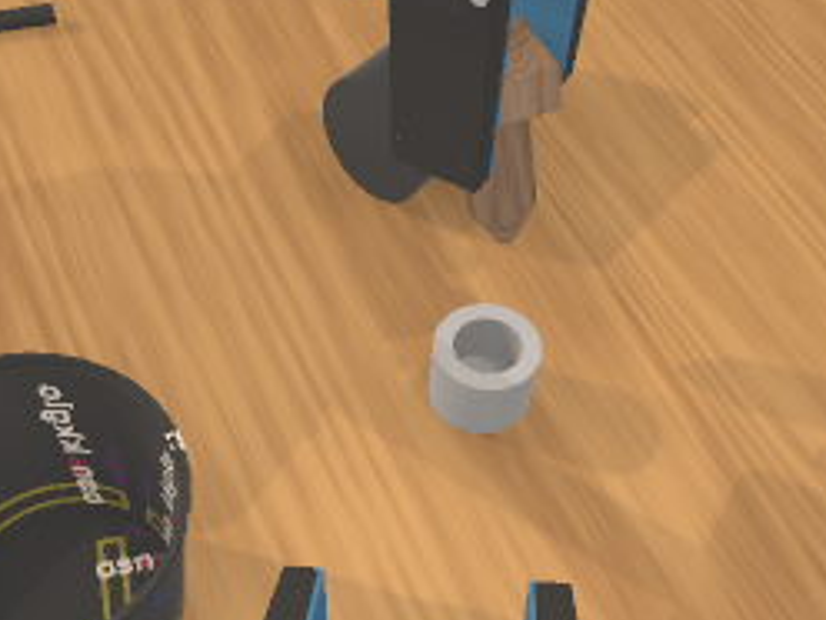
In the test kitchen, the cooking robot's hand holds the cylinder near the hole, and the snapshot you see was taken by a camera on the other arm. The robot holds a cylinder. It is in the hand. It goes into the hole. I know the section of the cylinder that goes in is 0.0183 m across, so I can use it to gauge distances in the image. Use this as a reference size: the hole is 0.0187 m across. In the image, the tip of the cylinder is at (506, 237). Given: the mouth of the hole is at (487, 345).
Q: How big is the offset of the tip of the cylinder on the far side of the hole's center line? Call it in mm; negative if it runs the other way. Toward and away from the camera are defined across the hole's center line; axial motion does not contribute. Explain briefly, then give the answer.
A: Lower end at (506, 237), hole at (487, 345)
Gap along the axis ≈ 11.6 mm
Pushed straight in, it lands at (500, 268)
Its miss has a component of 78.8 px to the far side
Scale that way ≈ 2.81 px/mm
Offset = 78.8 / 2.81 = 28.0 mm
Answer: 28.0

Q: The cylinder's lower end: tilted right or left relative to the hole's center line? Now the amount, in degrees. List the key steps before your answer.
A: Lower end at (506, 237)
20 mm back along its center line: (497, 170)
If it were straight, that would be at (517, 177)
The difference has a component of 20.9 px left
At about 3.98 px/mm, that's 20.9 / 3.98 = 5.3 mm
Its back end leans asin(5.3 / 20) = 15° that way, so its lower end points right
Answer: right, 15 deg
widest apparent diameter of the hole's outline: 70 px
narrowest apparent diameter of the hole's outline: 55 px
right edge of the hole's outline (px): (522, 351)
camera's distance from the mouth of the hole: 25.8 cm
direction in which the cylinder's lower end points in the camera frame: [0.20, 0.59, 0.78]
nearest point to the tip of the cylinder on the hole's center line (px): (493, 316)
